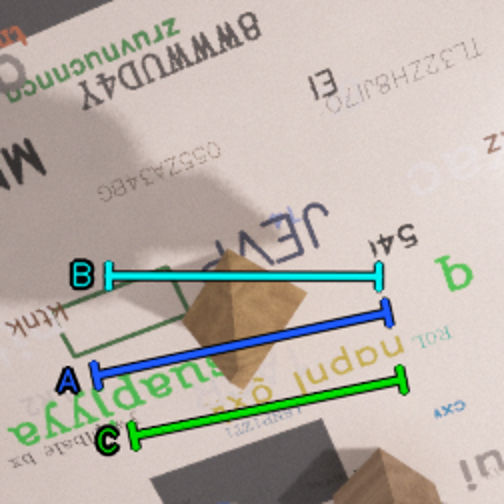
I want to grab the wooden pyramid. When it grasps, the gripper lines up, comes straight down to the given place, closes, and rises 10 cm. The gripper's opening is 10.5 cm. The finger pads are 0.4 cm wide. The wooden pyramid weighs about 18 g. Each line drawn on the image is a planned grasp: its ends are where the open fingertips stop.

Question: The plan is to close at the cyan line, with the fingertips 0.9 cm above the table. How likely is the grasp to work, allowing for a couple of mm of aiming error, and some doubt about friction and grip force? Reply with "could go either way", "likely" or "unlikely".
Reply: unlikely
